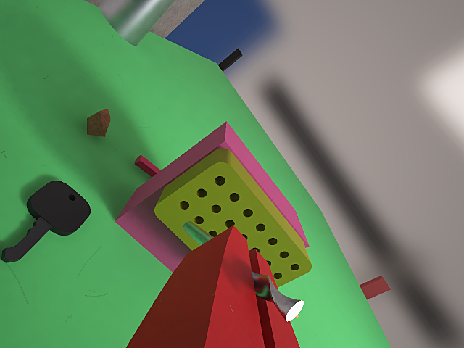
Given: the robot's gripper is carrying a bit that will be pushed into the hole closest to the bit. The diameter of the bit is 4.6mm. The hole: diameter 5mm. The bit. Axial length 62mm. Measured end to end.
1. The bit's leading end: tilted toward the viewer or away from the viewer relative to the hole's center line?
Away
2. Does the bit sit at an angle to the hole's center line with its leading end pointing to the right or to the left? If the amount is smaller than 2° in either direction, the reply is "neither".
Left
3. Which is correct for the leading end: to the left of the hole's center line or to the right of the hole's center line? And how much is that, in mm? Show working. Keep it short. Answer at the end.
Leading end at (188, 226), hole at (201, 193)
Gap along the axis ≈ 26.5 mm
Pushed straight in, it lands at (196, 192)
Its miss has a component of 4.8 px to the left
Scale that way ≈ 2.08 px/mm
Offset = 4.8 / 2.08 = 2.3 mm
Answer: Left, 2.3 mm
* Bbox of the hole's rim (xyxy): [196, 188, 206, 197]
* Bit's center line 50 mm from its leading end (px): (257, 281)
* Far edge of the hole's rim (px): (200, 197)
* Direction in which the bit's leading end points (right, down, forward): [-0.43, -0.05, 0.90]
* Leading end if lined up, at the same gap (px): (194, 227)
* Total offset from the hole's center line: 2.3 mm
